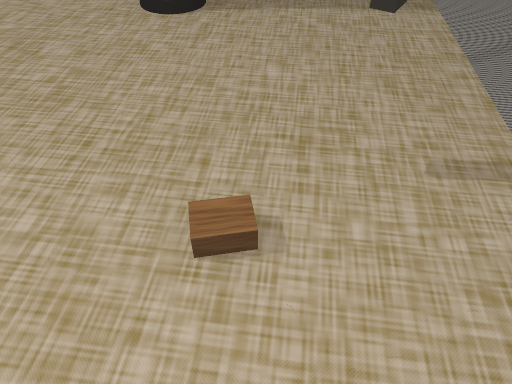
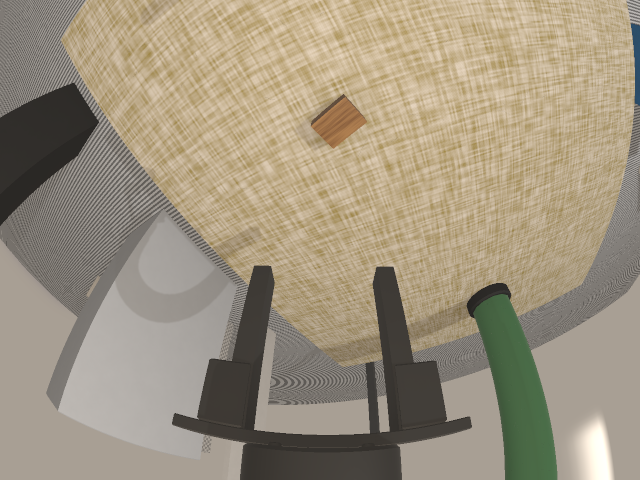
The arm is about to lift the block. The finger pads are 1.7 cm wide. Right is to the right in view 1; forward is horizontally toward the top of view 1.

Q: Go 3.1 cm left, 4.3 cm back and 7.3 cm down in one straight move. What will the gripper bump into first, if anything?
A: Nothing
